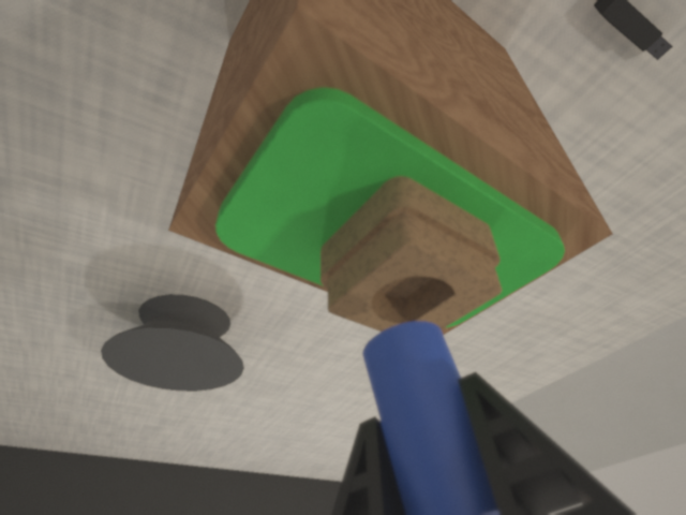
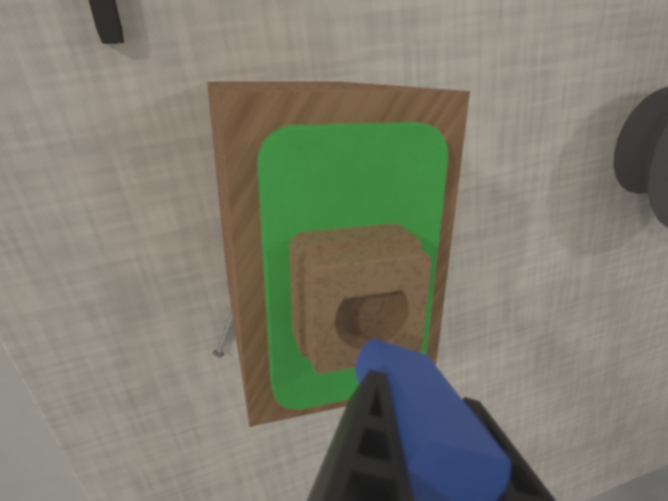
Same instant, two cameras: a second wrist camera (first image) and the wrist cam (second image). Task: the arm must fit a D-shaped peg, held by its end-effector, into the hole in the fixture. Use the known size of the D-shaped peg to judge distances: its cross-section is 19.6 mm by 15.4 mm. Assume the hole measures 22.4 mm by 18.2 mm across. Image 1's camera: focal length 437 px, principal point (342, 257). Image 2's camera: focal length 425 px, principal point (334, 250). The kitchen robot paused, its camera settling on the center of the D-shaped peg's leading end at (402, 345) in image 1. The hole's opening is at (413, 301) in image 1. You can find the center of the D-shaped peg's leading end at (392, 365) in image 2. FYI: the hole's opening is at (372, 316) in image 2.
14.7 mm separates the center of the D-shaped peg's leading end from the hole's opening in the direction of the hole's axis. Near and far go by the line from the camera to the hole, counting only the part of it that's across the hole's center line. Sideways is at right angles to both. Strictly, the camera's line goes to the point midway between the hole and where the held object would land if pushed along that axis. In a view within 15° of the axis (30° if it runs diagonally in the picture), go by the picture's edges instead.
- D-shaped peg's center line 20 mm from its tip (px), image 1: (431, 427)
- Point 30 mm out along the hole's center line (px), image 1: (430, 413)
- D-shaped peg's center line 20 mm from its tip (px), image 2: (419, 413)
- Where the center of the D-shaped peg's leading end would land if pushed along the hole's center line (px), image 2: (371, 334)
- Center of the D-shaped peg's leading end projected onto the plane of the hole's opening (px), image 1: (396, 294)
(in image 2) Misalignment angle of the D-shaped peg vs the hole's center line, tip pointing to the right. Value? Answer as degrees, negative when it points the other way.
2
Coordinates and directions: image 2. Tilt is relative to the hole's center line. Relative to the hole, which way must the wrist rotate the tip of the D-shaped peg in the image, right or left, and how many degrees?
Left, 2 degrees
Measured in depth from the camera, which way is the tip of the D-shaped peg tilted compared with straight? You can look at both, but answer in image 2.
Away from the camera
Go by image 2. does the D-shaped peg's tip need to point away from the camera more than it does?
no
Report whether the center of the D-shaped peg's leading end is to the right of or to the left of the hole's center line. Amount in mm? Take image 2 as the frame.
3.3 mm left
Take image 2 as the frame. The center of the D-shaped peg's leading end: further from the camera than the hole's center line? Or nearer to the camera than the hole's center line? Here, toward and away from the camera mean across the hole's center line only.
Further
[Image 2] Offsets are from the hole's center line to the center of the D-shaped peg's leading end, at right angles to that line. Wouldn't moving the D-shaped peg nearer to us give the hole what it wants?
Yes
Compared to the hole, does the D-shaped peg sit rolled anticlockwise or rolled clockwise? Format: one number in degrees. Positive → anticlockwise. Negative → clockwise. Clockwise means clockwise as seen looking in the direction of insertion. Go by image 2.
-23
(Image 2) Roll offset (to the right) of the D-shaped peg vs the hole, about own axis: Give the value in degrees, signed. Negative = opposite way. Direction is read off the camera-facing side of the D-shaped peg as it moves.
23
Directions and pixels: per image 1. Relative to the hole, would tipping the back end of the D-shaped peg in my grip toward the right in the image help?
No
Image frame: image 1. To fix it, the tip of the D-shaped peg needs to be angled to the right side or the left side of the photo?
It needs to be angled to the right side.
